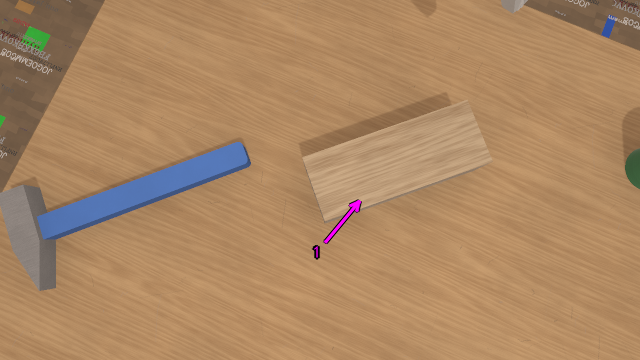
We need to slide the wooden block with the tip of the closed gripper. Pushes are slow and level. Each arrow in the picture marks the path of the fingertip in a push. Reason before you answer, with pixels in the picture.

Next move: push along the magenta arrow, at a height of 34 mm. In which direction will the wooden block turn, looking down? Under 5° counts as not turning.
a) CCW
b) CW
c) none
Center of mass: [392, 164]
Path: [325, 241] to [358, 201]
Looking along the push, its line passes 2 mm left of the center of mass.
The fingertip meets that side 60° from head-on, so it slides along it, and the force ends up left of the center of mass.
That turns it clockwise.
Answer: b
